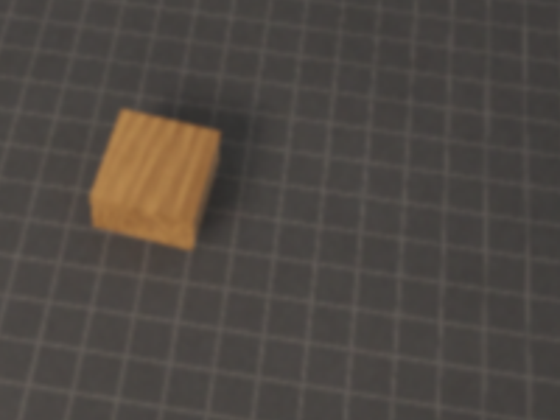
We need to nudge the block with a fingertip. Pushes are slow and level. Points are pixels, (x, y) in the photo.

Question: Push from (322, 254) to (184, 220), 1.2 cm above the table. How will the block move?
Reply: It slides, and turns clockwise by about 20° (seen from above).
